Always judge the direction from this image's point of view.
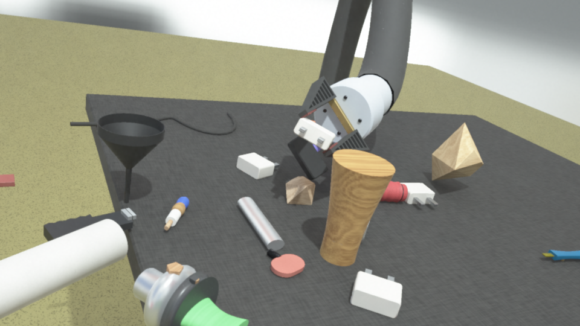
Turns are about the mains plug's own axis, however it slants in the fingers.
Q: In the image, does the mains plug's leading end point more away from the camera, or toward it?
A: Toward
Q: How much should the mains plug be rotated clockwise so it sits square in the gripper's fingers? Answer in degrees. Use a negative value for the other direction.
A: 28.3
